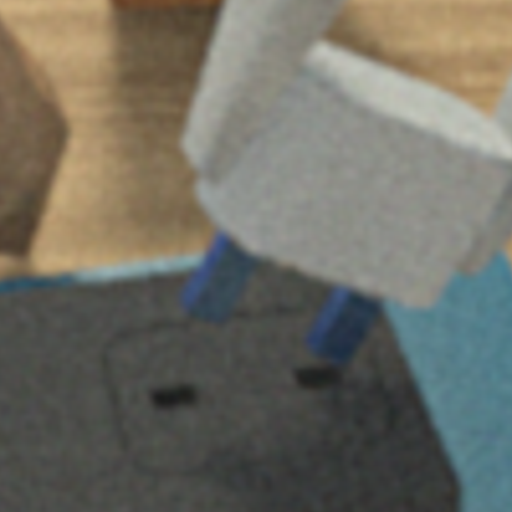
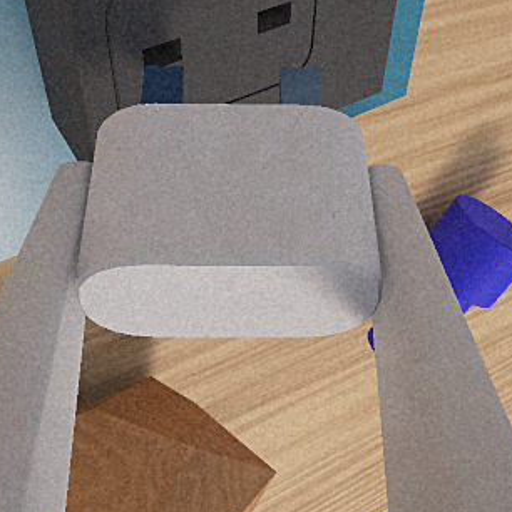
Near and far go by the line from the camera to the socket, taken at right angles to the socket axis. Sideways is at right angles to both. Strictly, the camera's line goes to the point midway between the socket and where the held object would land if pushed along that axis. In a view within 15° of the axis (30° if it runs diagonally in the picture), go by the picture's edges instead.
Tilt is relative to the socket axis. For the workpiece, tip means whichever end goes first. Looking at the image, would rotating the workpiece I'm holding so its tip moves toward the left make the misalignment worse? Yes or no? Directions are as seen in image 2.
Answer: No

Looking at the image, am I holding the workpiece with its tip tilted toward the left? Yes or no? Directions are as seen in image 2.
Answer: No

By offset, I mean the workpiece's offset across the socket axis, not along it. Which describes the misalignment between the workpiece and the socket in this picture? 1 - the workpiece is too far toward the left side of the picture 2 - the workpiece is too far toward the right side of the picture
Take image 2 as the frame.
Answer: 1

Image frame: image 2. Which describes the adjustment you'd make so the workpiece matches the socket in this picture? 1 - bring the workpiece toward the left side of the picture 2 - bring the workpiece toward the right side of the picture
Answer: 2

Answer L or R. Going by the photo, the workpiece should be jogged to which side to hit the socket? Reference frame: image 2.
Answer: R
